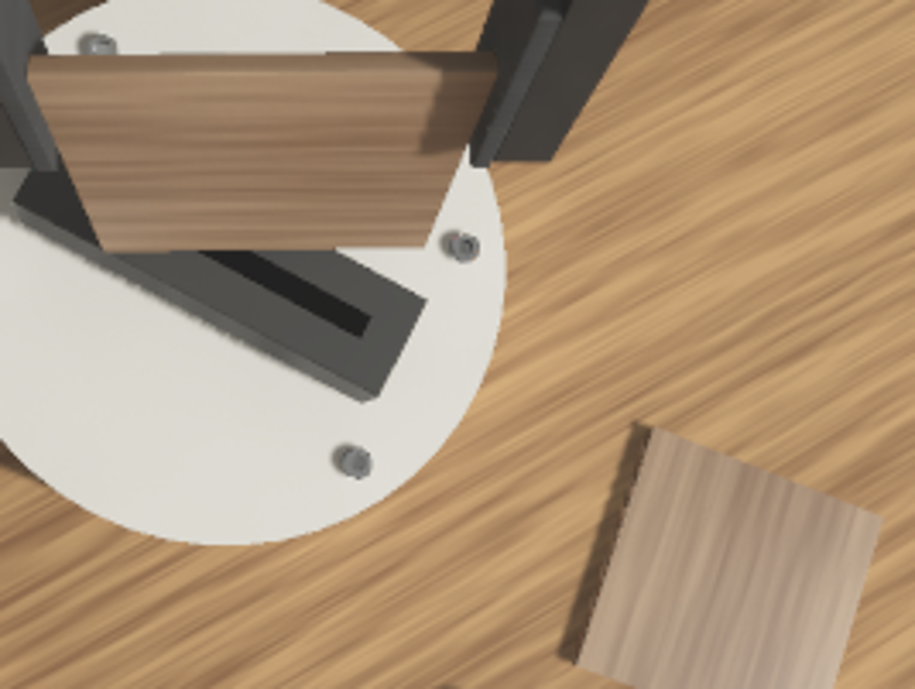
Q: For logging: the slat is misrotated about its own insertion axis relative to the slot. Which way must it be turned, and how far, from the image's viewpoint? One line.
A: clockwise 27.5 degrees

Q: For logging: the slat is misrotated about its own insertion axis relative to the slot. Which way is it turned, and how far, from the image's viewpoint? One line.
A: counterclockwise 27.5 degrees

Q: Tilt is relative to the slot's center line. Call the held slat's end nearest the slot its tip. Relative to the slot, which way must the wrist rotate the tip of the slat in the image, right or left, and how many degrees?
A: Left, 6.8 degrees

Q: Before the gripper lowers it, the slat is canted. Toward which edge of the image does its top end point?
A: Left

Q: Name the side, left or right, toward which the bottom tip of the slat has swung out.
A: right

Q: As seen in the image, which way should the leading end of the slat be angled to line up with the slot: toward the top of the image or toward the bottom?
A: top

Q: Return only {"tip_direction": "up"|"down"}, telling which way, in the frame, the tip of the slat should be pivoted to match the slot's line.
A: {"tip_direction": "up"}

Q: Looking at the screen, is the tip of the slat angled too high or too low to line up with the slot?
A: Too low

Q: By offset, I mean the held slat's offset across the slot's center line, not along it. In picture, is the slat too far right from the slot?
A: Yes

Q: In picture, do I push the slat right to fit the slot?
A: No
